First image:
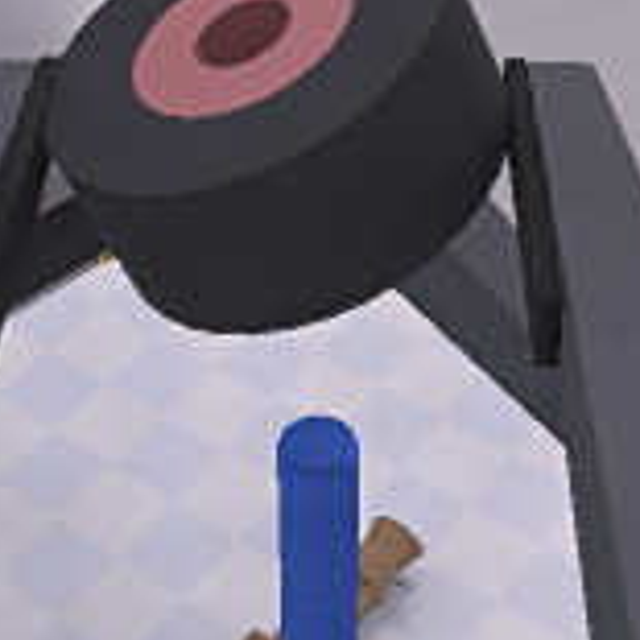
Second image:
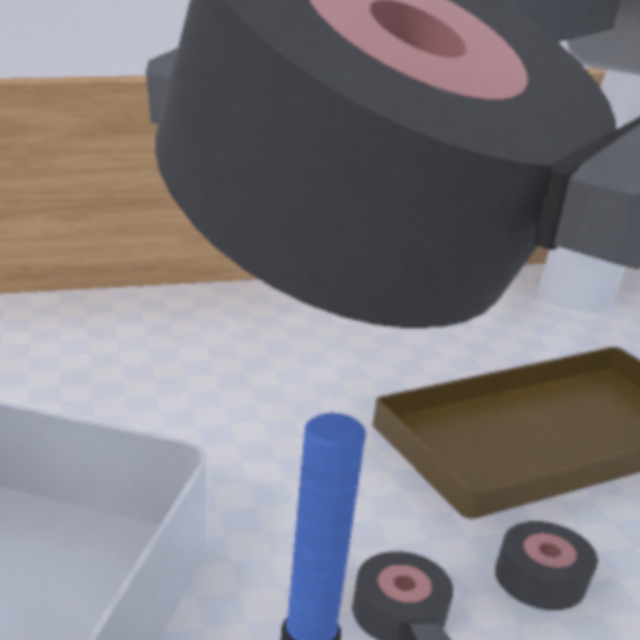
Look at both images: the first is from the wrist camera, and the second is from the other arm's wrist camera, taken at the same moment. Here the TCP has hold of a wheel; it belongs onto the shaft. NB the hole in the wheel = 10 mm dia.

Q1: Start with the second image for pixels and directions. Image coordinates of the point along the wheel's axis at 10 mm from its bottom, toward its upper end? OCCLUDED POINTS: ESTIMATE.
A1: (376, 117)
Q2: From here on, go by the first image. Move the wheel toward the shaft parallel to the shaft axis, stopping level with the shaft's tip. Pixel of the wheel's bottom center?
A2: (320, 408)
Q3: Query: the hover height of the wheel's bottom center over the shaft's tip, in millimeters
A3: 31.9 mm
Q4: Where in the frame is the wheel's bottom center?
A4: (317, 173)
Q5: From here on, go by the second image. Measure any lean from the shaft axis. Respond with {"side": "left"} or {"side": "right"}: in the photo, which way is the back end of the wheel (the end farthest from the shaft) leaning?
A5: {"side": "right"}
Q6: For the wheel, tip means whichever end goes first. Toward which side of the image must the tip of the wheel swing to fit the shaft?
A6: Right
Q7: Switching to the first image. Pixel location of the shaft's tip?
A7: (317, 441)
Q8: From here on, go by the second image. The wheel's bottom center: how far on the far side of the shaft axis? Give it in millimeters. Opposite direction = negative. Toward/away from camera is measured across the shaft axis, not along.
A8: -3.6
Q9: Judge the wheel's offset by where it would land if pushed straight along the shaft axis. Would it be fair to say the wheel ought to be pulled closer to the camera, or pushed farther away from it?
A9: pushed
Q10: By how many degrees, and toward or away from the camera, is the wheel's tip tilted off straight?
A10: 11 degrees, away from the camera.
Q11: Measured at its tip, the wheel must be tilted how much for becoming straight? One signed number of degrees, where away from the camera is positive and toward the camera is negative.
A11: -11°
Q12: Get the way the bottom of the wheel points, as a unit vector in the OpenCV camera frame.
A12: [-0.30, 0.57, 0.76]
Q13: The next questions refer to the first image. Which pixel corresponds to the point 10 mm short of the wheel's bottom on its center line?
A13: (278, 99)
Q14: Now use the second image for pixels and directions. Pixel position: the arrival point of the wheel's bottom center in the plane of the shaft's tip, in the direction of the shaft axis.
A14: (313, 438)
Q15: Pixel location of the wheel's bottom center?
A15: (336, 201)
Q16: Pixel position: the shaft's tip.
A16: (335, 426)
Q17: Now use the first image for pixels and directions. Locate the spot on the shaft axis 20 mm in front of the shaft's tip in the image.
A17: (315, 296)
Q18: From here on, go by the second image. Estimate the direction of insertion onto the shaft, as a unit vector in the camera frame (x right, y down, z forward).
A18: [-0.02, 0.78, 0.63]
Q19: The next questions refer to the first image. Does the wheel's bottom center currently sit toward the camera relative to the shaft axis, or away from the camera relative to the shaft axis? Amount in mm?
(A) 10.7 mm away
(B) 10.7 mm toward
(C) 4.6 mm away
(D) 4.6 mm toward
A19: C
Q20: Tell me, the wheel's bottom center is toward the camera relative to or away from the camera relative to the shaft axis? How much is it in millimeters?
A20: away, 4.6 mm
